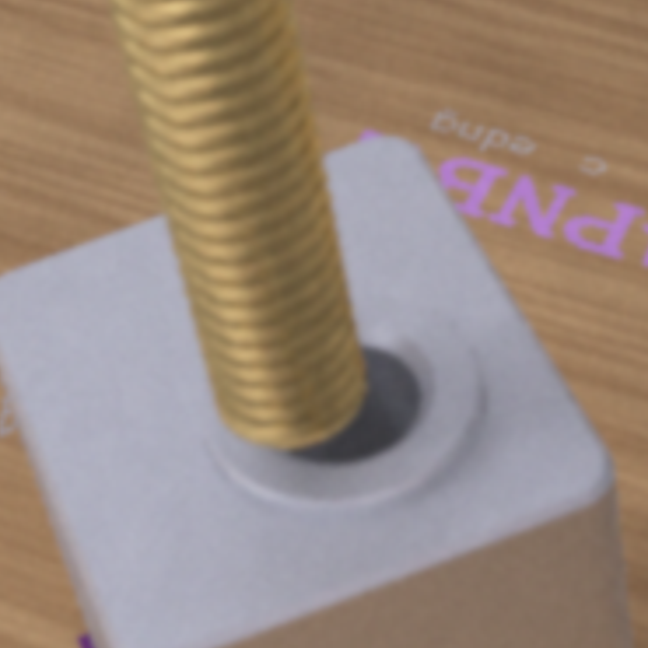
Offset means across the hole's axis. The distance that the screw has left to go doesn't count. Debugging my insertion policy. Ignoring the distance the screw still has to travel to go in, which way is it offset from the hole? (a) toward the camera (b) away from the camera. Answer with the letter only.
a

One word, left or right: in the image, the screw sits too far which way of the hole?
left
